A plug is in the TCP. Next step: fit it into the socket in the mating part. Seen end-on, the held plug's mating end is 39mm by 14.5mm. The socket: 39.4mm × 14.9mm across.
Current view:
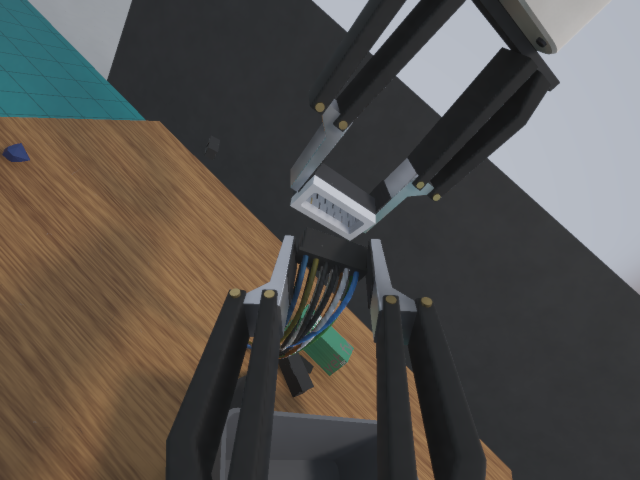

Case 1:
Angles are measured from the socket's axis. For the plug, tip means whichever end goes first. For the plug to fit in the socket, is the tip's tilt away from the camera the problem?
No
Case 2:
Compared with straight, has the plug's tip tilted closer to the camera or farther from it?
Closer to the camera.
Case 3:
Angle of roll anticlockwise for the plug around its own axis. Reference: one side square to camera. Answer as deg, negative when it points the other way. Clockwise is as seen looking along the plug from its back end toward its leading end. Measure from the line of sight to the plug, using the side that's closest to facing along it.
-15
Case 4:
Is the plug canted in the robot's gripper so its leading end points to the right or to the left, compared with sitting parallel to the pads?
Right
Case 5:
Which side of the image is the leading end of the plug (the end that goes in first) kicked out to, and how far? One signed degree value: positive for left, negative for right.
-4°
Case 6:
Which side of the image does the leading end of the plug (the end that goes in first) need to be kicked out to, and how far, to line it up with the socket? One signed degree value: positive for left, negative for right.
4°
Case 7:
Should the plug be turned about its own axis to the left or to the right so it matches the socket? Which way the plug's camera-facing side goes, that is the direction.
Right
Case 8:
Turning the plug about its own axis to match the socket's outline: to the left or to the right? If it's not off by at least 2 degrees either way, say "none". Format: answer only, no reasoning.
Right
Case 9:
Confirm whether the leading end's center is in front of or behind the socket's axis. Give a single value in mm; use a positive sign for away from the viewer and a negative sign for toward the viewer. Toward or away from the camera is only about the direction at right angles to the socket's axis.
+3.2
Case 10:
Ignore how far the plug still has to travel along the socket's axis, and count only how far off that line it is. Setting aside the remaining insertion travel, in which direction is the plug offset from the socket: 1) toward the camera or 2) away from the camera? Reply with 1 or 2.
2
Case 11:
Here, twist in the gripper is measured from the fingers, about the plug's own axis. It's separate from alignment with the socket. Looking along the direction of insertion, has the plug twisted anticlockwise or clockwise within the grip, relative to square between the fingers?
clockwise
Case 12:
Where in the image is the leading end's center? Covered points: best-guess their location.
[334, 243]
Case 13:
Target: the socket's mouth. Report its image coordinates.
[333, 214]
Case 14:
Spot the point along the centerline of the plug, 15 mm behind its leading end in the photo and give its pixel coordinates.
[330, 265]
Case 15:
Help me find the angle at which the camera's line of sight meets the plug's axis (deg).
56 degrees
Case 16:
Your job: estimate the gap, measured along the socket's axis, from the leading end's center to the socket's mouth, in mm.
19.7 mm
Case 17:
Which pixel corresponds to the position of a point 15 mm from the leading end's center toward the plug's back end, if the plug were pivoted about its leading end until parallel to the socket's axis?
[332, 264]
